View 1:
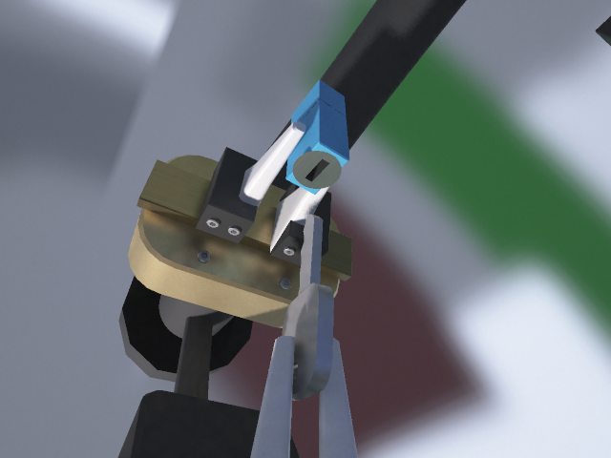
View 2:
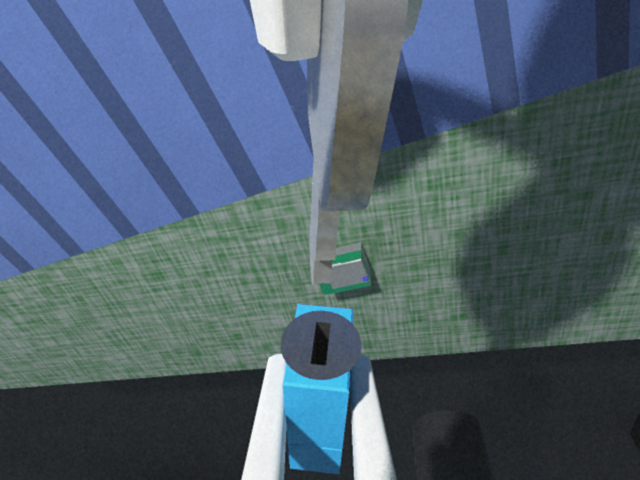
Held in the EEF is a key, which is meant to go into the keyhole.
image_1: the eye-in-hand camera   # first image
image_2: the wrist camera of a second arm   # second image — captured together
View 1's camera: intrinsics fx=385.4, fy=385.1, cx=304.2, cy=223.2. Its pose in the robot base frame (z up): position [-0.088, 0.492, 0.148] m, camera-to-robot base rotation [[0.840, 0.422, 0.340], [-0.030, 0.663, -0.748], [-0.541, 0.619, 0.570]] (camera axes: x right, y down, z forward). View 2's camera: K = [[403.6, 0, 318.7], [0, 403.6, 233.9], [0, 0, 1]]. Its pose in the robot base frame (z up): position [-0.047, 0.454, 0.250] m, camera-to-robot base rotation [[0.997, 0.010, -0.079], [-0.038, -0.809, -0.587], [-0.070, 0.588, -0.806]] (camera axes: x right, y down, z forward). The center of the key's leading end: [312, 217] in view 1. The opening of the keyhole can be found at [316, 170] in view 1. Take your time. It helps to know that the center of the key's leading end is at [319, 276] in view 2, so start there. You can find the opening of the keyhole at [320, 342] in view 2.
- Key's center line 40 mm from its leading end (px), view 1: [302, 370]
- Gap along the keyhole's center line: 1.89 cm
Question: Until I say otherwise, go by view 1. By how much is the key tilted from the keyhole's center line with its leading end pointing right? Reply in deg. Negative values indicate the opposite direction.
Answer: 2
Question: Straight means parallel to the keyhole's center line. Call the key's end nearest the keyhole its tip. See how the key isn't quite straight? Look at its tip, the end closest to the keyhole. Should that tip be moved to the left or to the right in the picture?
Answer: Left
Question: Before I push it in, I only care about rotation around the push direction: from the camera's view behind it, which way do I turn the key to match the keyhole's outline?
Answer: Clockwise
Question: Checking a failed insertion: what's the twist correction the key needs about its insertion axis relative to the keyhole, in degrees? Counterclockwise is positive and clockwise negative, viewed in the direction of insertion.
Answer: -12°
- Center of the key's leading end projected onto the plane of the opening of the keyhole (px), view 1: [313, 172]
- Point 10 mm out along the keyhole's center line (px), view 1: [316, 193]
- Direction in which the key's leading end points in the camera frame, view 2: [-0.05, 0.65, 0.76]
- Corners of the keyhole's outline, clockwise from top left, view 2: [316, 321], [330, 323], [326, 365], [310, 364]
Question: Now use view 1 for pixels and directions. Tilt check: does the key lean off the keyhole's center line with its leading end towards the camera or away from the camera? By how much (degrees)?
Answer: Towards, 9 deg
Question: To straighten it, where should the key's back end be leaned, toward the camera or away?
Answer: It should be leaned toward the camera.
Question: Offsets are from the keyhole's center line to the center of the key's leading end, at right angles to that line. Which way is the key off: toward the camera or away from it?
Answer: Away from the camera, 0.9 mm.
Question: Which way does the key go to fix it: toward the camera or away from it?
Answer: Toward the camera, 0.9 mm.
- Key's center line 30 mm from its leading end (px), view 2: [335, 93]
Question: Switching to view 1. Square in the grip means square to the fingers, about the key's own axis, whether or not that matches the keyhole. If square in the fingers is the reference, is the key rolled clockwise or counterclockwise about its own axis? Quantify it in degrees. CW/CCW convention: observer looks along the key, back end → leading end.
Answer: Clockwise, 22 deg
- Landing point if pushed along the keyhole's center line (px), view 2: [318, 348]
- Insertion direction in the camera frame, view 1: [0.03, -0.73, 0.68]
